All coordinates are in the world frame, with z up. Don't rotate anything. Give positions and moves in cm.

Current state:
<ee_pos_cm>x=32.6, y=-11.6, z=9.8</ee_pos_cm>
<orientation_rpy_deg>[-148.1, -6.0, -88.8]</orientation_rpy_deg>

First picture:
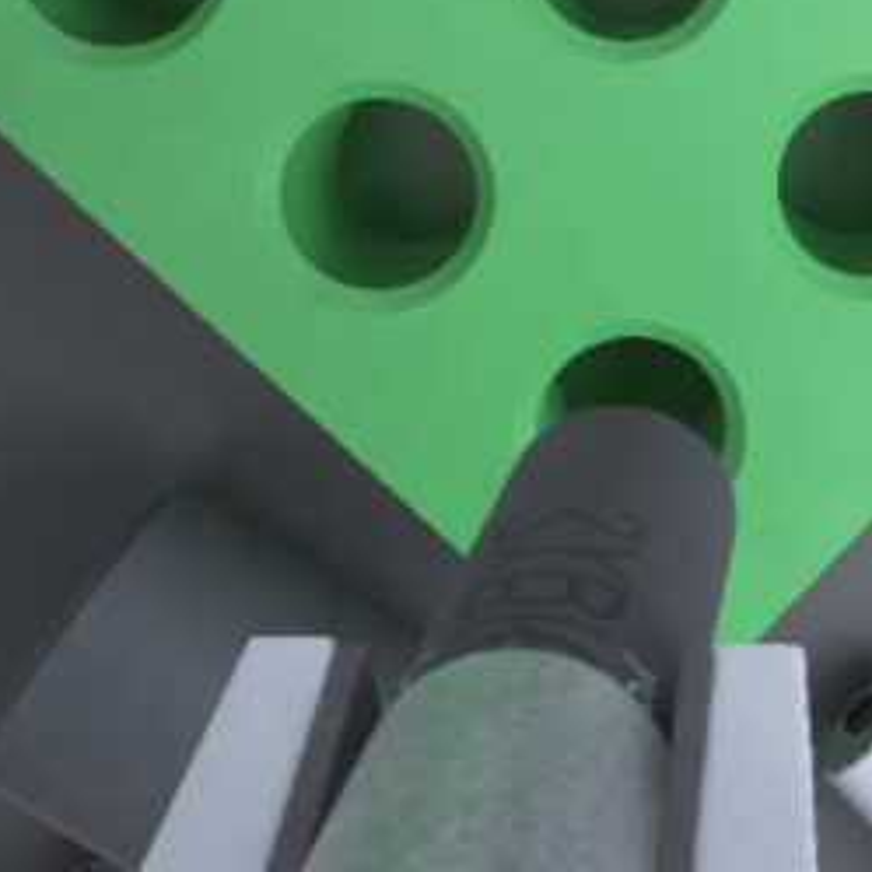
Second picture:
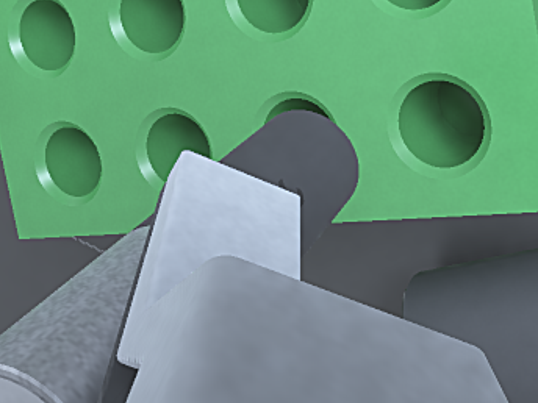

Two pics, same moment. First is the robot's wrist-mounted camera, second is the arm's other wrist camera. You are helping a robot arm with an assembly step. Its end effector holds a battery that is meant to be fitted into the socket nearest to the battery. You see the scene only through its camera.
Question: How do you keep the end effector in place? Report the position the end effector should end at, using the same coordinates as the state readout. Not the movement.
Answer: x=32.6, y=-11.6, z=9.8
